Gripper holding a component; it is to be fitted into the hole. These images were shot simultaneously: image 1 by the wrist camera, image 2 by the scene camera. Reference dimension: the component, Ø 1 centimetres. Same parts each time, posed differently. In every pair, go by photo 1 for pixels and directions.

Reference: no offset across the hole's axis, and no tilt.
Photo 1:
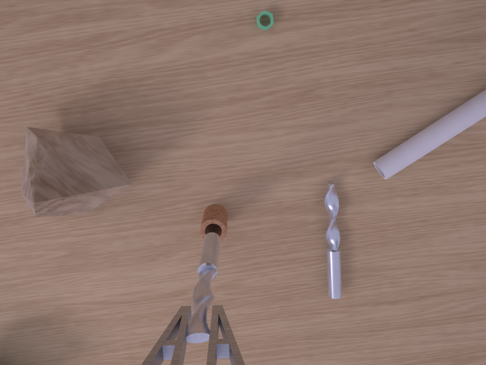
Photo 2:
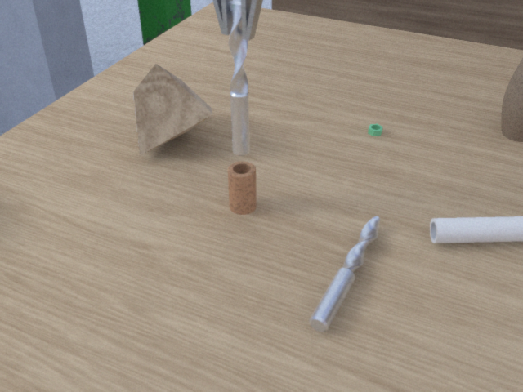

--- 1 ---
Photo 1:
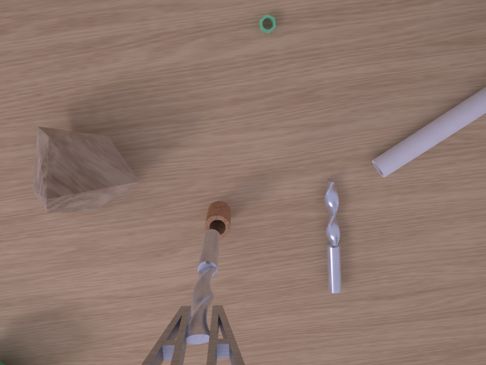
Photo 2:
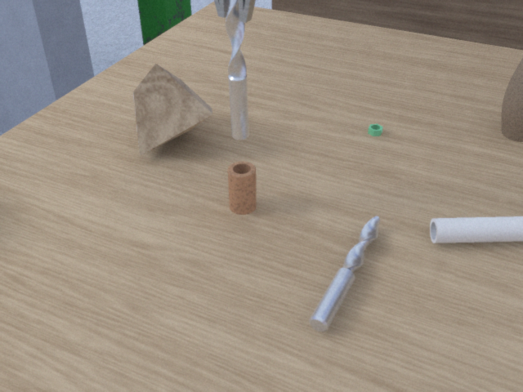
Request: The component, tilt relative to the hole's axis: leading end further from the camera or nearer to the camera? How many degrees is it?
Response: nearer, 2°
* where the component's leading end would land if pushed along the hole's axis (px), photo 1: [213, 223]
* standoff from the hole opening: 20.2 mm
